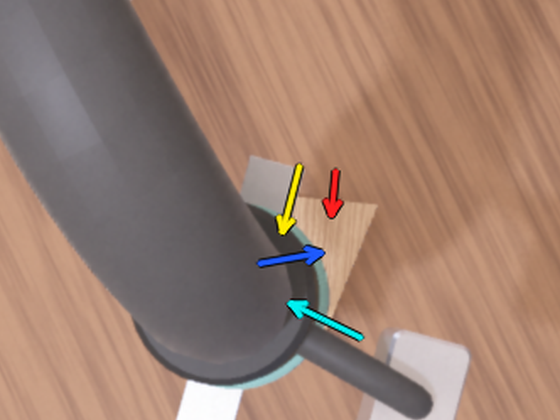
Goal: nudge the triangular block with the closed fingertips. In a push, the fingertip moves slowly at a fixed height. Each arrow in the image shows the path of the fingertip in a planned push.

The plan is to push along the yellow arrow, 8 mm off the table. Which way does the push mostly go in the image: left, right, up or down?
down

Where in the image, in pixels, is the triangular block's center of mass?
(327, 251)

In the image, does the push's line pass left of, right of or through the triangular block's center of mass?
Left of it

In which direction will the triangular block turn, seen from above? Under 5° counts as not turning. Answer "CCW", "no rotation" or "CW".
CCW
